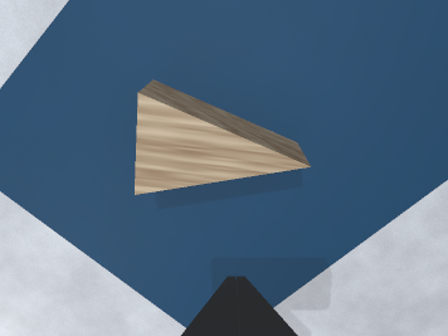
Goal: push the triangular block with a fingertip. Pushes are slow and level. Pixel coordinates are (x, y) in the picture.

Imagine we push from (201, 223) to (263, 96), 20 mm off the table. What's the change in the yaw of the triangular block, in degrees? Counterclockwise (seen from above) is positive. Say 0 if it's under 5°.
46

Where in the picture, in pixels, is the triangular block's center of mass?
(198, 141)

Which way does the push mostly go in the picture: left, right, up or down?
up
